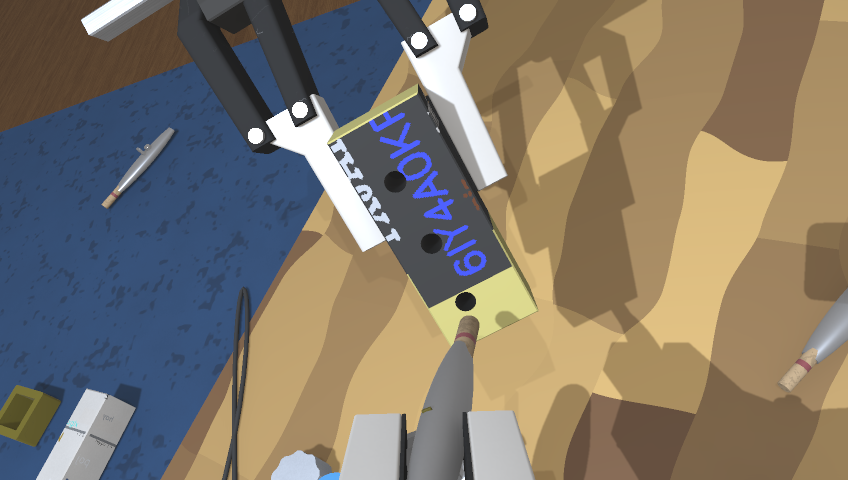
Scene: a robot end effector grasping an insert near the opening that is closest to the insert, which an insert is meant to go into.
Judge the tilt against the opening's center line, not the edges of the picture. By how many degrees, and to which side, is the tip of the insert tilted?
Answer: 10° to the right
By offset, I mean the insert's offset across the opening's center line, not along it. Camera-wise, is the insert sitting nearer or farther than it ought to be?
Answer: nearer
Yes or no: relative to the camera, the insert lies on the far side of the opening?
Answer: No
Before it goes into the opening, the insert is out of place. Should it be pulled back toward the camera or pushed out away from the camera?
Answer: Pushed out
